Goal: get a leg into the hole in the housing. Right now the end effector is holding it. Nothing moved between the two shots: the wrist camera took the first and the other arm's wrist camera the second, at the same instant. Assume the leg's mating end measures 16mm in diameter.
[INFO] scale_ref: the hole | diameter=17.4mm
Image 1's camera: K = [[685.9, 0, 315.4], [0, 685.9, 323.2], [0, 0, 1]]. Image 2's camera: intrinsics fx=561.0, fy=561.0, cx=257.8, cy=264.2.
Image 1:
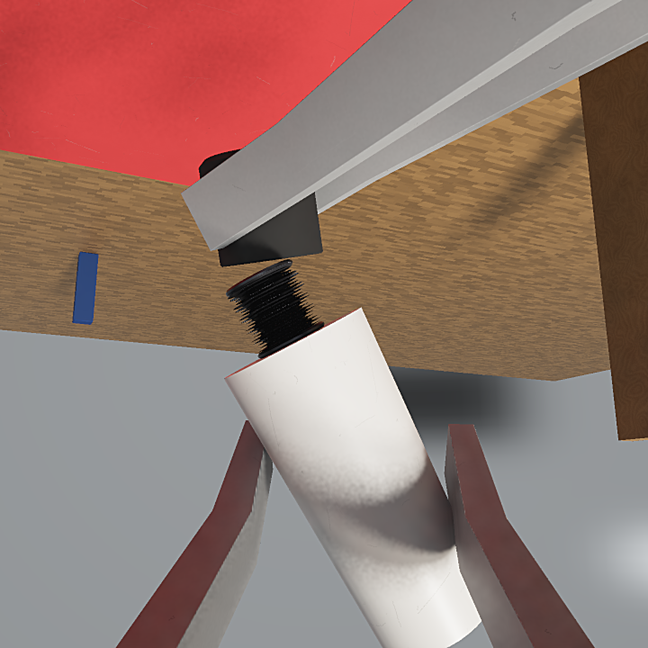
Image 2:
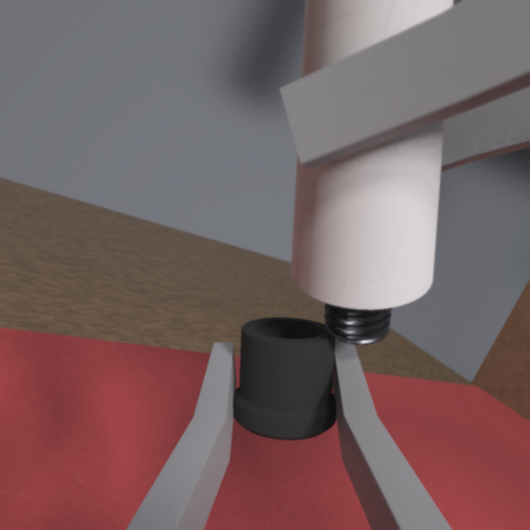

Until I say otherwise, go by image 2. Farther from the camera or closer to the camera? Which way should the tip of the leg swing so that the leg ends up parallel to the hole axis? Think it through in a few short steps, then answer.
If it were straight, the leg would be seen about 75° from end-on
It's seen about 55° from end-on
Its tail end leans 75 - 55 = 20° closer to the camera, so its tip points farther from the camera
So: Closer

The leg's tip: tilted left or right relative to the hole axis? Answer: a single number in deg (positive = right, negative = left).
2

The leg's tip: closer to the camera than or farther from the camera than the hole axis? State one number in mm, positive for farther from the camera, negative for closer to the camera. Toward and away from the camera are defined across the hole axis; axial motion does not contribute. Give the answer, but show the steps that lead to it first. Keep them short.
Image 2: tip at (356, 327), hole at (288, 328)
Image 1: tip at (257, 275), hole at (272, 260)
Let g be the gap along the axis, d the offset away from image 2's camera, and s the offset to the right in image 2
s ≈ 16.7 mm
In image 2 it looks 1.4 mm out along the axis: 0.96 g + 0.27 d - 0.02 s = 1.4
In image 1 it looks -3.4 mm across the axis (right is positive): -0.92 d - 0.38 s = -3.4
Solving: g = 2.7 mm, d = -3.2 mm
So: -3.2

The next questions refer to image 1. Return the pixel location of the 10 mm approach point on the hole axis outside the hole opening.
(278, 302)

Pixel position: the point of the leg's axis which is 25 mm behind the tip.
(313, 382)

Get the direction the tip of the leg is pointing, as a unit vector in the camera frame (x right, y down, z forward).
[-0.46, -0.89, -0.01]

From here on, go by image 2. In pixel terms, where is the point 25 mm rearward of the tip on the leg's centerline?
(362, 233)

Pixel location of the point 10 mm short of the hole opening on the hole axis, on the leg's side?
(290, 290)

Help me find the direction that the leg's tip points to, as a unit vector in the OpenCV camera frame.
[0.03, 0.87, 0.48]

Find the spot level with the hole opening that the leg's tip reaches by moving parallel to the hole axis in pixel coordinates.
(356, 337)

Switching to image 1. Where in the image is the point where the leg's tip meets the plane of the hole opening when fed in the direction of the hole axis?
(256, 262)

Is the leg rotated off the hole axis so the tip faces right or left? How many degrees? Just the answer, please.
19 degrees left

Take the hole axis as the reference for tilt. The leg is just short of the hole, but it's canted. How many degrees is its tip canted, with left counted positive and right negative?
+19°
